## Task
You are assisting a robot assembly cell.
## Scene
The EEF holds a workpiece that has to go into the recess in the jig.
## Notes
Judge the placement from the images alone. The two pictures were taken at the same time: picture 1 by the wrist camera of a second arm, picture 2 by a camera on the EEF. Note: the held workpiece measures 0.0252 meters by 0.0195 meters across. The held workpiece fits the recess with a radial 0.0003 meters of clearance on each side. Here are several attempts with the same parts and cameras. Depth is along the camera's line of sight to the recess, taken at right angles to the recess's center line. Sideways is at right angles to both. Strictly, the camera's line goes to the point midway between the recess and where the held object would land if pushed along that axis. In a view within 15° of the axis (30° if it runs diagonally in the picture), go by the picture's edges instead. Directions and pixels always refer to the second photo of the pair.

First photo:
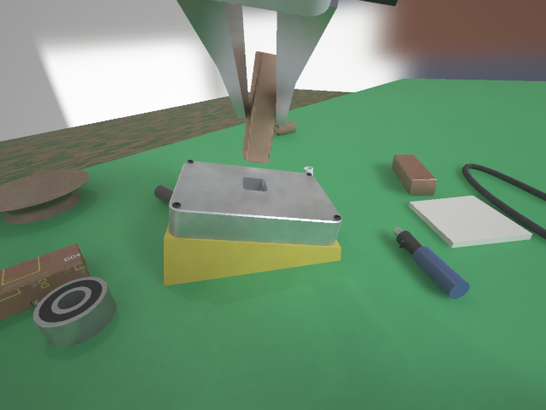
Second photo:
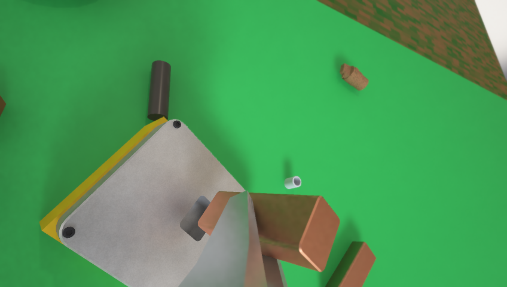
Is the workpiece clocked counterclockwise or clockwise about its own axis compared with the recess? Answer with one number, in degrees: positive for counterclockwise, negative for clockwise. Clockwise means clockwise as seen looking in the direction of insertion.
+2

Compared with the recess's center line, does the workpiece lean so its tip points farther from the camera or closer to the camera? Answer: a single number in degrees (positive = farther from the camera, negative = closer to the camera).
-1

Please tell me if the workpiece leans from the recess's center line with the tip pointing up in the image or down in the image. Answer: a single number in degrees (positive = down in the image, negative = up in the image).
0

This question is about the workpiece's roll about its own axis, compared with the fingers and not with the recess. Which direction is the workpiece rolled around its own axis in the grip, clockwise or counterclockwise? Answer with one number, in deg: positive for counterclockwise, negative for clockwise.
+18

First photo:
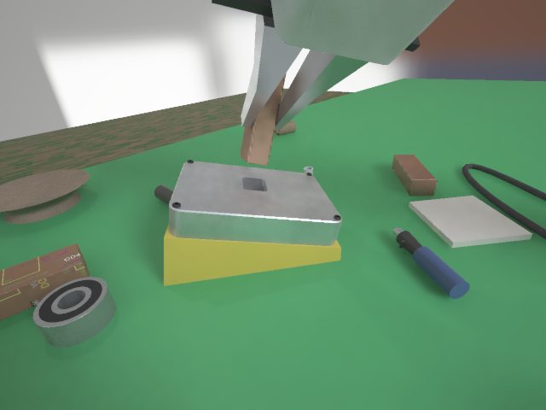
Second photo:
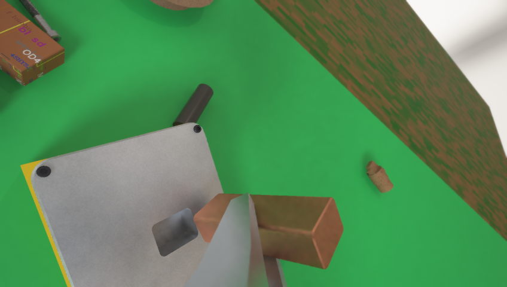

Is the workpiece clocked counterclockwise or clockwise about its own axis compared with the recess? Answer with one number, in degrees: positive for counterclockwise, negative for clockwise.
+12

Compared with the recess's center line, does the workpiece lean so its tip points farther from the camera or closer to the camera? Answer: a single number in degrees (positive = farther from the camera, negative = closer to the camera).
-8

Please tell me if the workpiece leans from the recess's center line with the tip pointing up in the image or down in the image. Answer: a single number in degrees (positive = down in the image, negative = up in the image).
+2

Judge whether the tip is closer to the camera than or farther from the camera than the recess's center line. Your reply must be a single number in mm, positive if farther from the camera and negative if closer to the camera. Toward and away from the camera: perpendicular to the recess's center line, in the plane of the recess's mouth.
+14

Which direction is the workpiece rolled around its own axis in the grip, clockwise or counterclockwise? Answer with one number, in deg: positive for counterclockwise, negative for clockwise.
0

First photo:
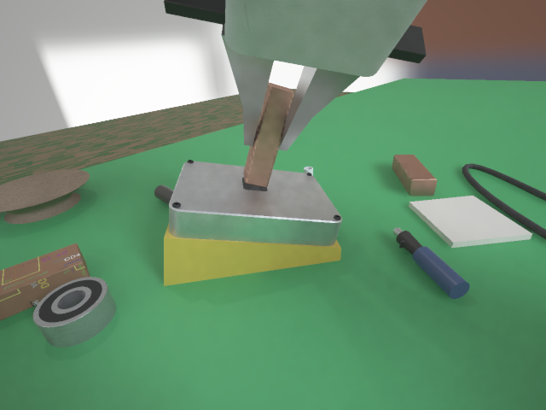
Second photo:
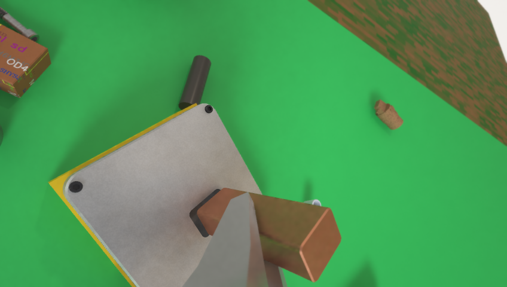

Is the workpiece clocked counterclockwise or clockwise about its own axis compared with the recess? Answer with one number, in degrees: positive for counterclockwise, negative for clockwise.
0

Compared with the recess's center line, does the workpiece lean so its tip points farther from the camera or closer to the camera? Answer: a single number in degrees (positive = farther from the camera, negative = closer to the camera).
-5

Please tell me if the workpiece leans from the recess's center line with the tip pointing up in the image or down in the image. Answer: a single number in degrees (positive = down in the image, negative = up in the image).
-4

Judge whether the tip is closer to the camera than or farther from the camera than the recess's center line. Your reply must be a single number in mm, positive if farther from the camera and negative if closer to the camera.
+2

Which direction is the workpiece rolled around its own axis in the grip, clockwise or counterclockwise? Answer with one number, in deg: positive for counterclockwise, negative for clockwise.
+2

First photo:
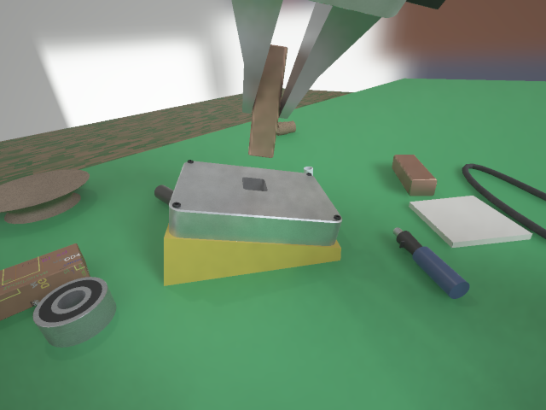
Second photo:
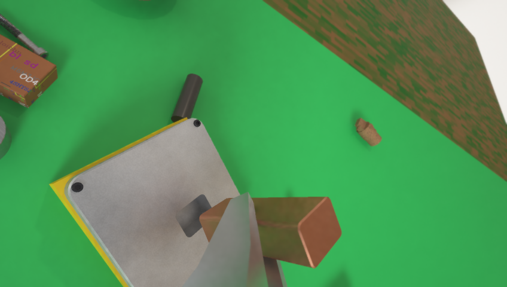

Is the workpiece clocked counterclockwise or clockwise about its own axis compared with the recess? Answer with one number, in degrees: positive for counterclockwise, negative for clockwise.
-8

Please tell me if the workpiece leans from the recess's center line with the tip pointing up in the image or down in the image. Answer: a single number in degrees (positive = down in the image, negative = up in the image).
+2

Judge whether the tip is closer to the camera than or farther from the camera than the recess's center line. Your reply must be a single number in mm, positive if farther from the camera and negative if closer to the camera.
+2

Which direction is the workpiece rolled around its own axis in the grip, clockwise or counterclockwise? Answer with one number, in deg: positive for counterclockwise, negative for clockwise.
-8

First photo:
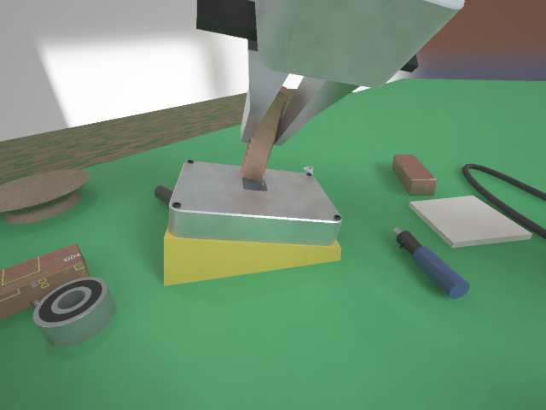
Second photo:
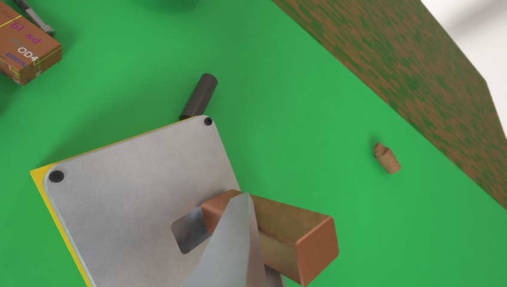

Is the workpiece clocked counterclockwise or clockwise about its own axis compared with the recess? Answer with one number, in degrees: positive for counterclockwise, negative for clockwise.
-4

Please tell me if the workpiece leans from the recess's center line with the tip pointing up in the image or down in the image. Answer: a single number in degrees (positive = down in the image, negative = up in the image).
-8

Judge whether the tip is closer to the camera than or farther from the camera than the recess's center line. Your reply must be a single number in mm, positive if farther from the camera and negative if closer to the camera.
+14

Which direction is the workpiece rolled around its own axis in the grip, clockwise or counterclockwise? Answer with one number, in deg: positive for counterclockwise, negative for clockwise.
-12
